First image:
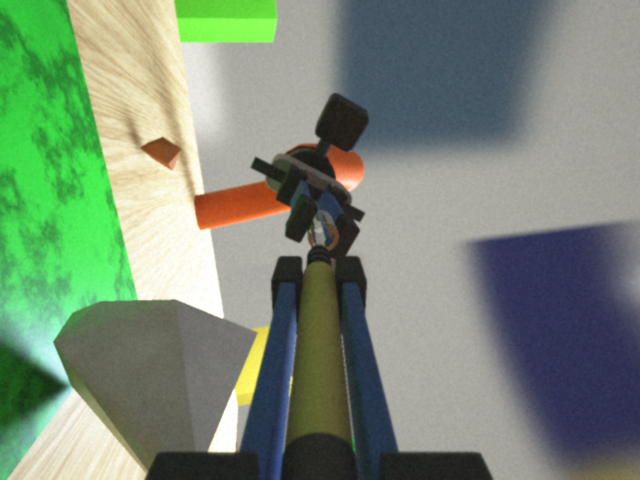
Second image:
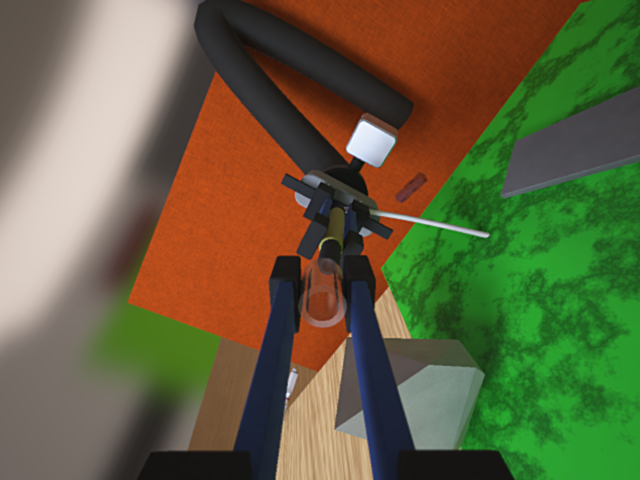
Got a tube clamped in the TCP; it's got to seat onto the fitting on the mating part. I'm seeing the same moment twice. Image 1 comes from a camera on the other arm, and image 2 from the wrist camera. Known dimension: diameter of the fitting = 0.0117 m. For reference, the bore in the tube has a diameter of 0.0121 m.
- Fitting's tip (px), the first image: (318, 252)
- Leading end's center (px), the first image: (323, 237)
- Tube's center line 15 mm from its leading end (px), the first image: (320, 229)
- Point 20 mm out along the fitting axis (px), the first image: (318, 240)
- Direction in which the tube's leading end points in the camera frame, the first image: [0.08, 0.36, -0.93]
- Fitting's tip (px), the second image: (327, 266)
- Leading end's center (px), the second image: (322, 276)
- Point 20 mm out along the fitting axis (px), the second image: (324, 283)
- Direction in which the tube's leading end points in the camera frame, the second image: [0.01, -0.34, 0.94]
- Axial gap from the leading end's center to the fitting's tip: 18.7 mm
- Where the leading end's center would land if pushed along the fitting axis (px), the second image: (325, 261)
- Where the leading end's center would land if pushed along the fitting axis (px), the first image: (323, 249)
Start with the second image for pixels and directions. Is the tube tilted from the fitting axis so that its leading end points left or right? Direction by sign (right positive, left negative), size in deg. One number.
-5
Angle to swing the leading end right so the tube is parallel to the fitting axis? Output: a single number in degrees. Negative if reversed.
+5
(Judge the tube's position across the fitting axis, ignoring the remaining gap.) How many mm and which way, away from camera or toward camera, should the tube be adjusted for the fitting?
2.7 mm away from the camera.
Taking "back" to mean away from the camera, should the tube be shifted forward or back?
back
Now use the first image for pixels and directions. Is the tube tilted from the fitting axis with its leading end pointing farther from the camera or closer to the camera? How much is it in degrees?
2° farther
